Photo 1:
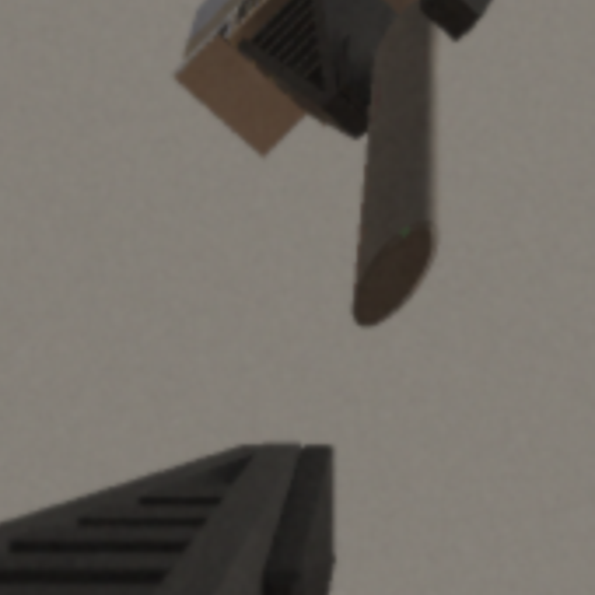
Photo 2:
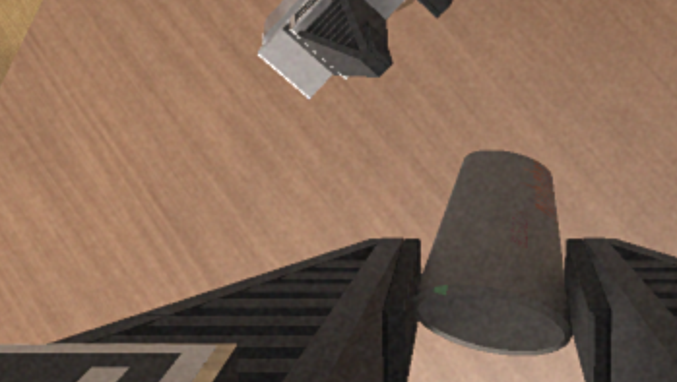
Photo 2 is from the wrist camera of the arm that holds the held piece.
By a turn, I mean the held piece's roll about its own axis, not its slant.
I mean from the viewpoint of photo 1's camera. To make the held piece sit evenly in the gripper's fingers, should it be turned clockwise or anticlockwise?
Clockwise

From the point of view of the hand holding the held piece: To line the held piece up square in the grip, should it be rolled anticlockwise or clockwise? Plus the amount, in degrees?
11 degrees anticlockwise

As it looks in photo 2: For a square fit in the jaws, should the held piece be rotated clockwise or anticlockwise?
Anticlockwise
